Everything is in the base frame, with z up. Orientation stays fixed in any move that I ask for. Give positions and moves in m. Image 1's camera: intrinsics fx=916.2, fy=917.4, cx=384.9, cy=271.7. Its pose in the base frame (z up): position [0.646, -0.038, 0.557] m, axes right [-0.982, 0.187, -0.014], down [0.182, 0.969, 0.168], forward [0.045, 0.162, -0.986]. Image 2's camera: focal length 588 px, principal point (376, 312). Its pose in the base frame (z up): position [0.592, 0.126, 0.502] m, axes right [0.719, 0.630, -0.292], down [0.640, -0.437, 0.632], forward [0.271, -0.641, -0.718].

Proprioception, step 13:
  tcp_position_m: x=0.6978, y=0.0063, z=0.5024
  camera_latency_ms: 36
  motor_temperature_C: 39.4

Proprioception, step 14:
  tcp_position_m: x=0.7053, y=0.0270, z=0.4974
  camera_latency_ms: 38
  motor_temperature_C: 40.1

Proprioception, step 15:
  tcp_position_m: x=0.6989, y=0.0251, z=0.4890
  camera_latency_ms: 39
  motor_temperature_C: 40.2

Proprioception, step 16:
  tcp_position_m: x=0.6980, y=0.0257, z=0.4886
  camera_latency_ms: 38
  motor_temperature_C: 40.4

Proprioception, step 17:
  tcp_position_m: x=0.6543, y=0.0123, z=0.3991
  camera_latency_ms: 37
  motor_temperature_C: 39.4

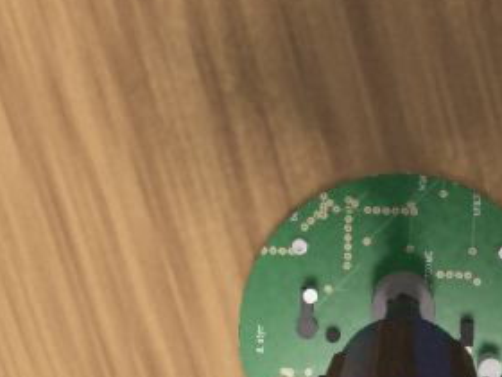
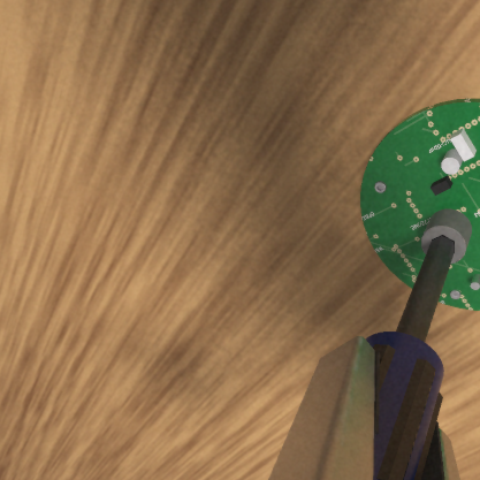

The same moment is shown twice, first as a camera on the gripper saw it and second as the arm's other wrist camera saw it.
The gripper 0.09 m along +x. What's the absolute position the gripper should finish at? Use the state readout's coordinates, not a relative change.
x=0.7443, y=0.0123, z=0.3991
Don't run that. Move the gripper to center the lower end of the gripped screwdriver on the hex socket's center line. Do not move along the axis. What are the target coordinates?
x=0.6544, y=0.0122, z=0.3991
